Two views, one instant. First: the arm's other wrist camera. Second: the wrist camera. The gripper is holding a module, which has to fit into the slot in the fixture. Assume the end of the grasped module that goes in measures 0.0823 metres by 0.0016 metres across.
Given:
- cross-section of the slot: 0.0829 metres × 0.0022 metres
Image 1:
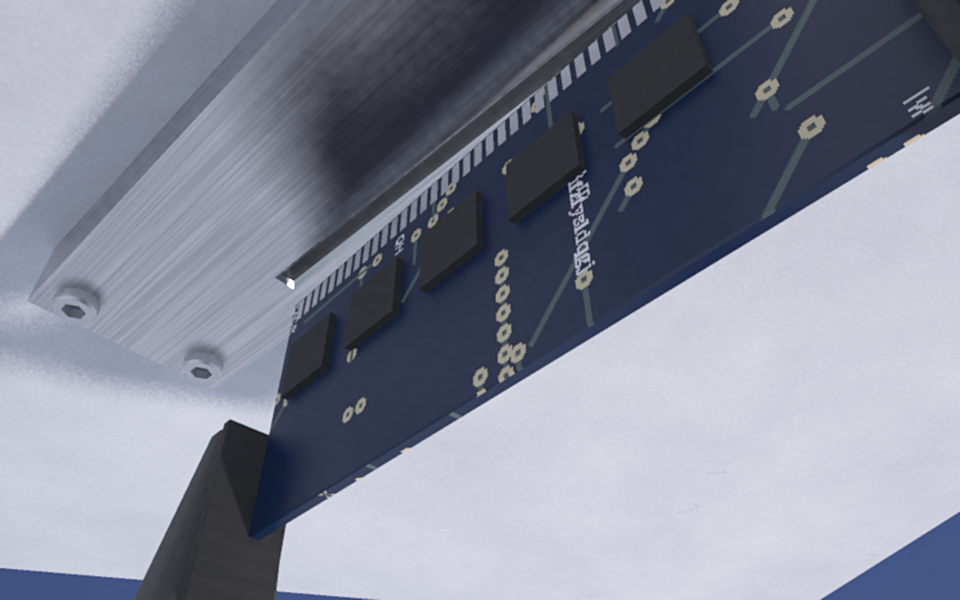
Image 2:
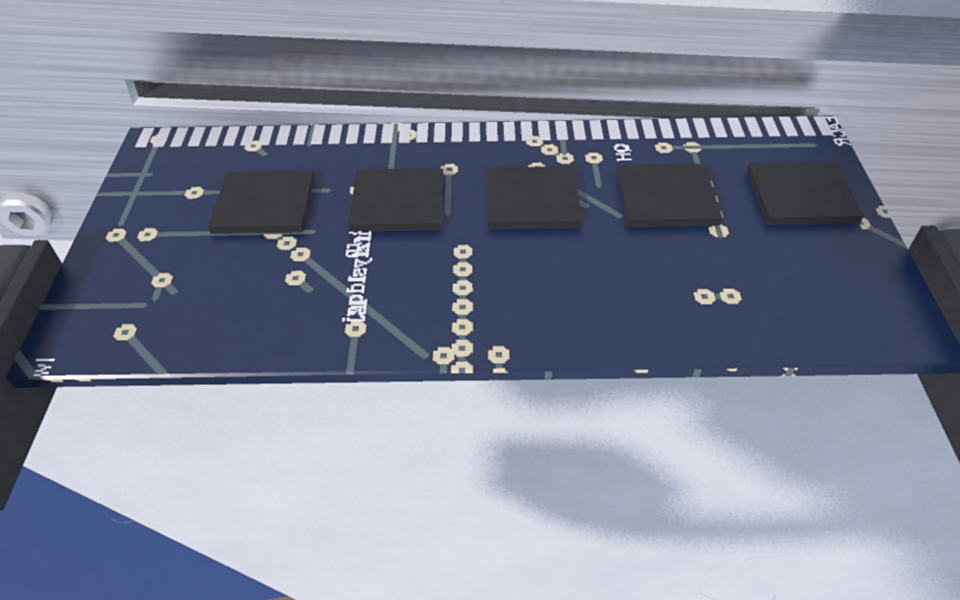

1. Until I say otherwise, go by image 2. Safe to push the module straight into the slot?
Not yet. Roll the module 4° clockwise, as seen from its tail end. Then guide it straight in.
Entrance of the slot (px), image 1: (487, 122)
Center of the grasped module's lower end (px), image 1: (489, 140)
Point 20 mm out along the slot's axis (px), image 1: (490, 234)
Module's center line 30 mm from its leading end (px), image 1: (494, 335)
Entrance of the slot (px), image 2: (483, 106)
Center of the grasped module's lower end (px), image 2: (481, 126)
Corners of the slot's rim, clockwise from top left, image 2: (143, 85), (811, 111), (804, 126), (148, 101)
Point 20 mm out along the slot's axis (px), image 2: (485, 218)
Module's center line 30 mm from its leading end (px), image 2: (484, 321)
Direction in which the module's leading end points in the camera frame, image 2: [-0.01, -0.75, 0.66]
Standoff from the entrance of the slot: 4 mm
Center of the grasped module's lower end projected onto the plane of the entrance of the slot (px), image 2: (481, 106)
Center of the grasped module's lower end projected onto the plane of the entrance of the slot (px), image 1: (489, 121)
